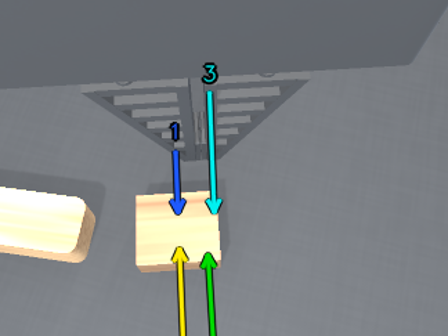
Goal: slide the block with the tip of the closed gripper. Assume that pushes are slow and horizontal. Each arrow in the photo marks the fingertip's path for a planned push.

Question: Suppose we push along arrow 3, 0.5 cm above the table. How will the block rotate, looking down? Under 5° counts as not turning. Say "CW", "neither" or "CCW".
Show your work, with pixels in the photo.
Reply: The push goes from (209, 92) to (214, 211).
In the photo, it goes mostly down.
The center of mass is at (178, 231).
The push's line passes right of the center of mass.
Pushing down, right of the center of mass, turns it clockwise.
Answer: CW
